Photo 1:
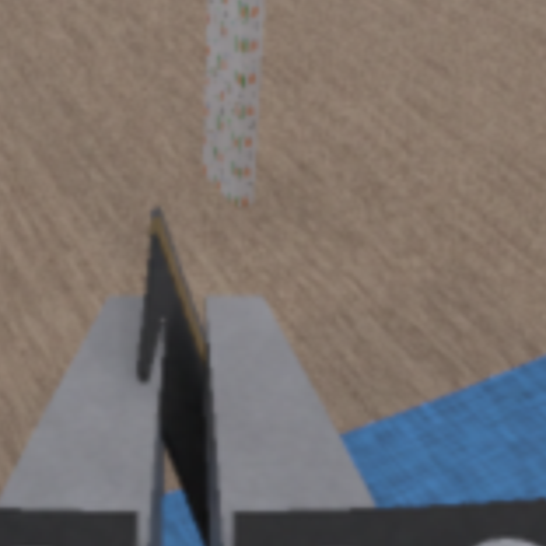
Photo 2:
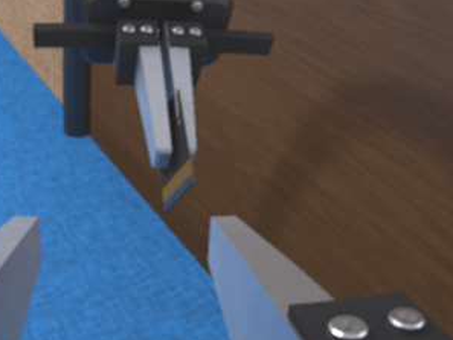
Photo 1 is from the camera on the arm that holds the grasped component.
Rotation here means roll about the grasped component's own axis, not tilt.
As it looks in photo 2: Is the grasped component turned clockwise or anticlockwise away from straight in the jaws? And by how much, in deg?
Clockwise, 18.2°

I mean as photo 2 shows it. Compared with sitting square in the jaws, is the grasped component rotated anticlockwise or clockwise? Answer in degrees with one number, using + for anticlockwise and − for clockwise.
-18.2

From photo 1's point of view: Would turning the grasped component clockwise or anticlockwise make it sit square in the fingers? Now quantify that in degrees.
Clockwise, 18.2°
